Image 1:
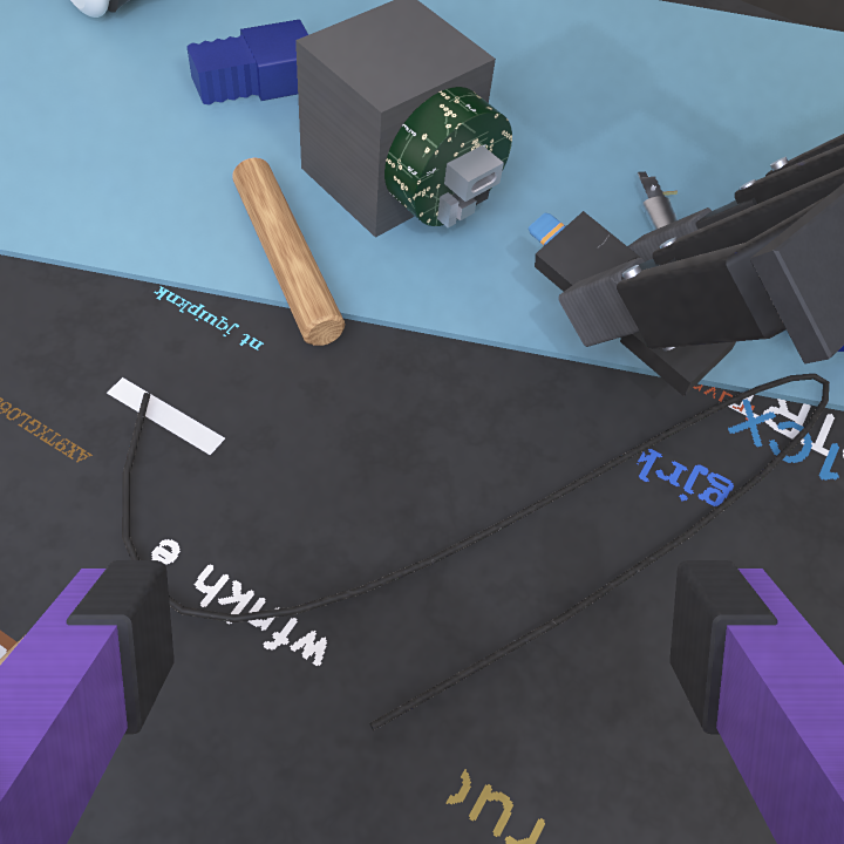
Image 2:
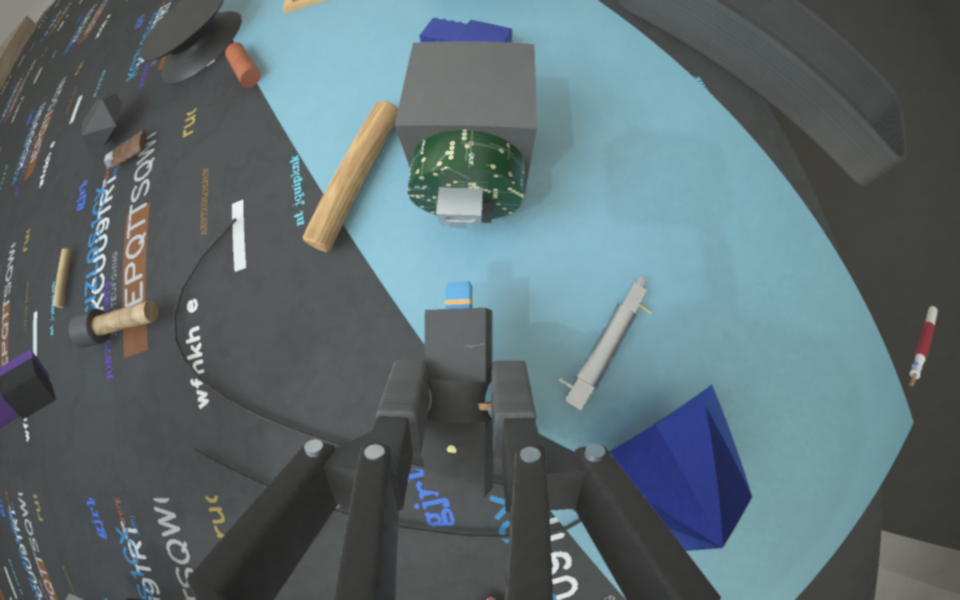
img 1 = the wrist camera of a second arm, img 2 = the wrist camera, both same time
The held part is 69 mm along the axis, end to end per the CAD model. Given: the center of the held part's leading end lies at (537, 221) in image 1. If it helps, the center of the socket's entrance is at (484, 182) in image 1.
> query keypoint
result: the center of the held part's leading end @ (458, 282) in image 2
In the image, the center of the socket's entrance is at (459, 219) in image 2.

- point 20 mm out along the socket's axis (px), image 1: (527, 218)
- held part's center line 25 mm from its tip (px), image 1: (596, 270)
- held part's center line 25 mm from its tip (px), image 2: (458, 358)
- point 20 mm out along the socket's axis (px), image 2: (455, 274)
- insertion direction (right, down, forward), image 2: [0.06, -0.98, 0.20]
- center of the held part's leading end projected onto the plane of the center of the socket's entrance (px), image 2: (463, 219)
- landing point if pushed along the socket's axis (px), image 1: (487, 180)
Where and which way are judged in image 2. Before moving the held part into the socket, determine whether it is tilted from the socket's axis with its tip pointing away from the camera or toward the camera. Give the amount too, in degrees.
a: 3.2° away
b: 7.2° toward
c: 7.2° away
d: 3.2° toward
d
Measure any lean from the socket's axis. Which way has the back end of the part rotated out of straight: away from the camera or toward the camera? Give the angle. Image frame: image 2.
Away from the camera, 3.2°
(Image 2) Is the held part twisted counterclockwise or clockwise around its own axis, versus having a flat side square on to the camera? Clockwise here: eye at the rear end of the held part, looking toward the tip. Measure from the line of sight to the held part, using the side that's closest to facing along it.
counterclockwise
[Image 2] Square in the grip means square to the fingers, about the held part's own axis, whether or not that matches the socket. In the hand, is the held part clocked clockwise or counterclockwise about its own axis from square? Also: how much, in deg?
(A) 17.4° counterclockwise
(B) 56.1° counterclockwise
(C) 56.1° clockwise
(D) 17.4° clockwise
A
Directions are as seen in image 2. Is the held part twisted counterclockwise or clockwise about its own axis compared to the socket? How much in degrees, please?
15.9° counterclockwise
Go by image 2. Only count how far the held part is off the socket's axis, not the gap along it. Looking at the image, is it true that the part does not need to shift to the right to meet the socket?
Yes
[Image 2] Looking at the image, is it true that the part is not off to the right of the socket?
No
